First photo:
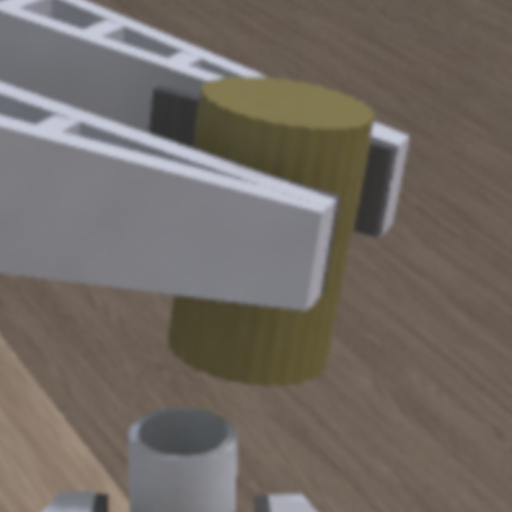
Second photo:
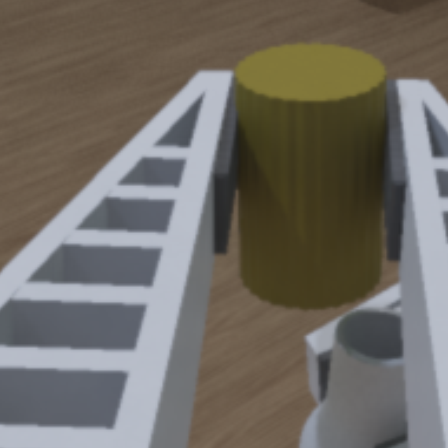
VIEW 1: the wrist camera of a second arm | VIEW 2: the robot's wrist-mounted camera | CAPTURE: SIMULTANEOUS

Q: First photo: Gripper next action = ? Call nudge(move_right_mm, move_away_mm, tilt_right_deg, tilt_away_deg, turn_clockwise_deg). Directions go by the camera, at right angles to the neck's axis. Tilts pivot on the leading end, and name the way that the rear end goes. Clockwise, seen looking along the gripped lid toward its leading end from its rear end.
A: nudge(-6.7, -7.4, -7, -3, 0)
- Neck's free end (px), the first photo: [182, 432]
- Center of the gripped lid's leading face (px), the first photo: [247, 350]
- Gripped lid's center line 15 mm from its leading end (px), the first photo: [269, 218]
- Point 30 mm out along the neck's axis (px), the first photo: [186, 159]
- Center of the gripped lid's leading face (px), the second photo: [311, 272]
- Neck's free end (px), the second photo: [381, 334]
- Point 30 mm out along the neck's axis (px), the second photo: [411, 127]
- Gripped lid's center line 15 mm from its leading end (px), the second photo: [310, 164]
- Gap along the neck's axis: 6 mm
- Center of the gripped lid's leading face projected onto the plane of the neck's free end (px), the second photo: [306, 312]
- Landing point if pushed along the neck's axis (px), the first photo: [245, 401]
